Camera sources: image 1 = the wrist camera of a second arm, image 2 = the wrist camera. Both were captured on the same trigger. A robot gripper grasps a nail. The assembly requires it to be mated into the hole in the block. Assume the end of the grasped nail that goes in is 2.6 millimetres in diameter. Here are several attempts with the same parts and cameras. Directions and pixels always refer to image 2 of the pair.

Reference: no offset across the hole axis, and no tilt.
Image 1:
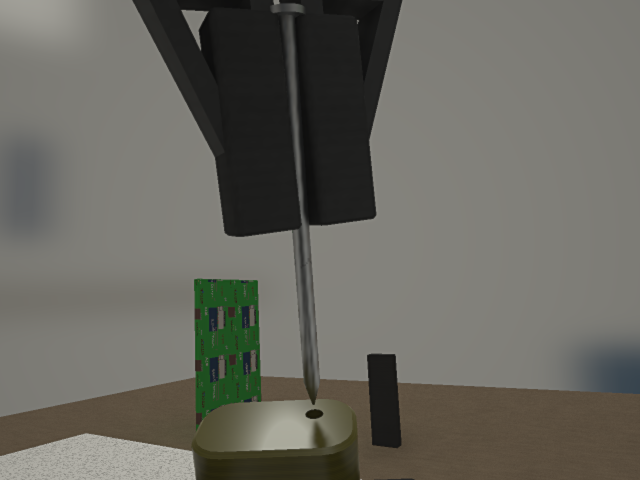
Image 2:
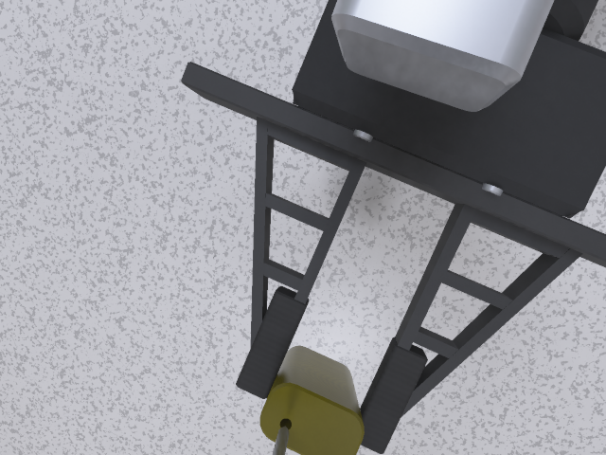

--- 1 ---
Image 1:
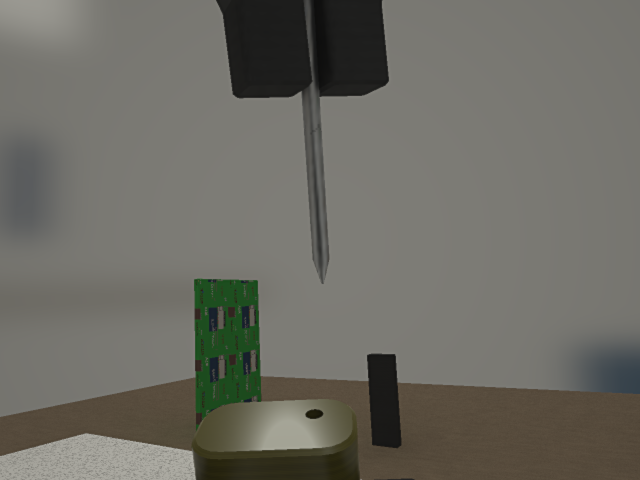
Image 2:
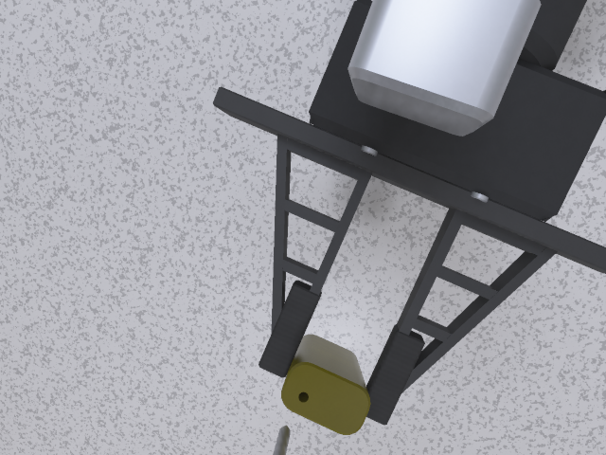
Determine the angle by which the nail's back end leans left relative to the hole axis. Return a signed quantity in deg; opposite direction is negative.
0
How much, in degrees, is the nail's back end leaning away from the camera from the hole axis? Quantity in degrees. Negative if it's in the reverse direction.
0
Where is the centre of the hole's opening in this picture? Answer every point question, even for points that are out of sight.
(303, 397)
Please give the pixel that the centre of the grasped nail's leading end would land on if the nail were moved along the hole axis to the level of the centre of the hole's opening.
(292, 399)
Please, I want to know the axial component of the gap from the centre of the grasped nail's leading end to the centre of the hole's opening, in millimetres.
21.3 mm

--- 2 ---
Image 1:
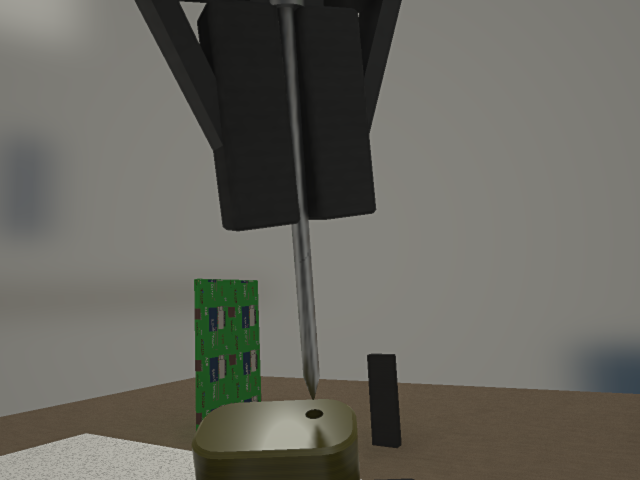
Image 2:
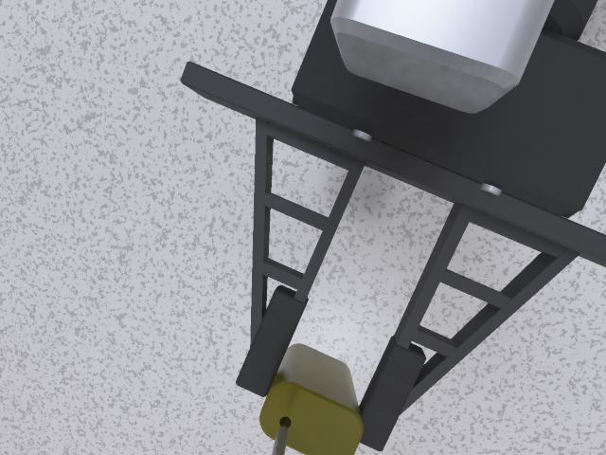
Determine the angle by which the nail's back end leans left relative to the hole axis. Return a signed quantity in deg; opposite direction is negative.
0
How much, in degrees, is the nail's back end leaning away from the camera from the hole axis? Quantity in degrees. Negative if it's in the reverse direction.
0
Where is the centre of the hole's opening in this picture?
(285, 422)
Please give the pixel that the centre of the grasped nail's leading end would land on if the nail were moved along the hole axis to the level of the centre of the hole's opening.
(285, 422)
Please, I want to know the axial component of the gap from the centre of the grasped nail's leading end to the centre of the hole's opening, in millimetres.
2.6 mm

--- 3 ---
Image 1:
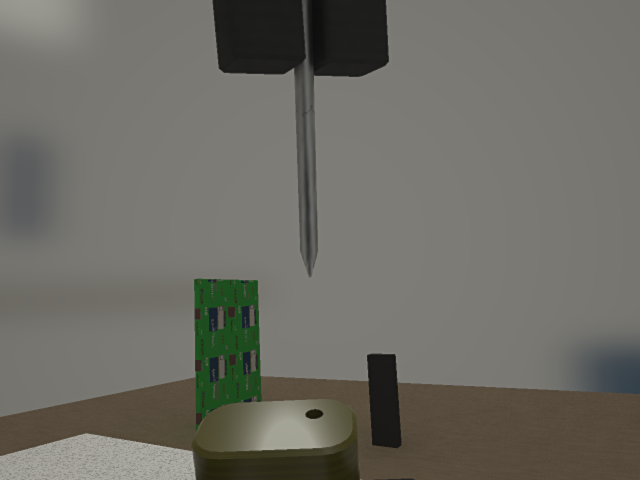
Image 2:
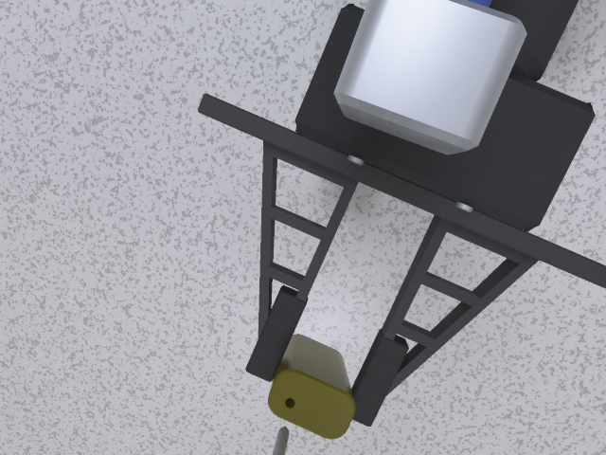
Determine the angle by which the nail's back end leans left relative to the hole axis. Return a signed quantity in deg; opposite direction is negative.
2
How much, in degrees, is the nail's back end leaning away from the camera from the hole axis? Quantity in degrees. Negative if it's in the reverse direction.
-2
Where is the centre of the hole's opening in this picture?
(289, 403)
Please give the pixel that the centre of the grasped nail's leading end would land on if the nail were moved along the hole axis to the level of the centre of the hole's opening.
(290, 394)
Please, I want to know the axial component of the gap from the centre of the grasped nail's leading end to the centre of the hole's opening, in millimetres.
23.6 mm

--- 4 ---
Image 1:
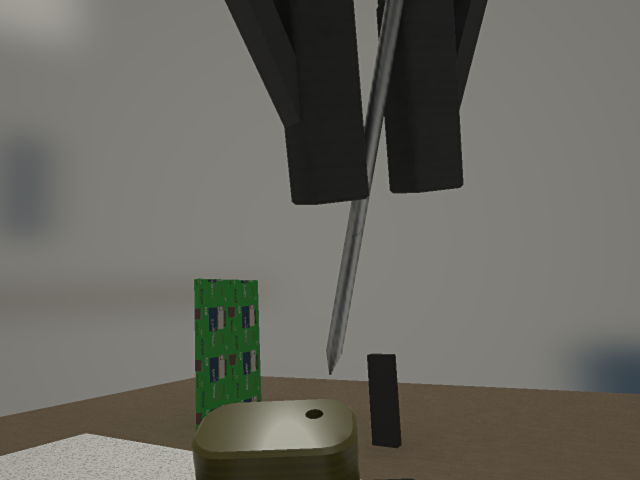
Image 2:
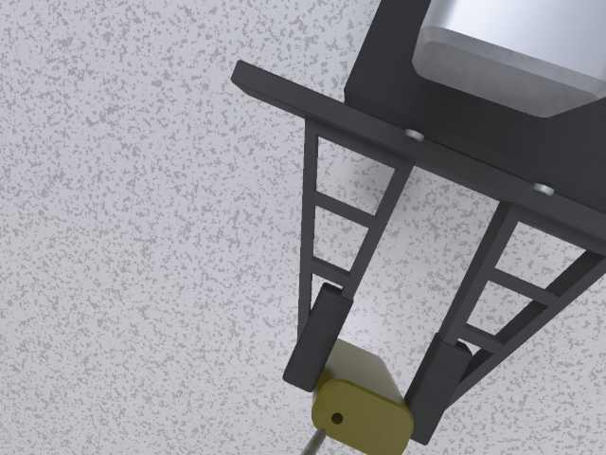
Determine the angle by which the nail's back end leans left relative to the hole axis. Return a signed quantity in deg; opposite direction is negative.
13
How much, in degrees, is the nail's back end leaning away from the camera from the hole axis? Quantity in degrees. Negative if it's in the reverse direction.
-3
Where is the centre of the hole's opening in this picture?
(337, 418)
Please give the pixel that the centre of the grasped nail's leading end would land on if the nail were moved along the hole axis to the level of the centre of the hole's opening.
(324, 419)
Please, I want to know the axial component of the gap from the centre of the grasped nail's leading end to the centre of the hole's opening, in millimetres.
6.0 mm
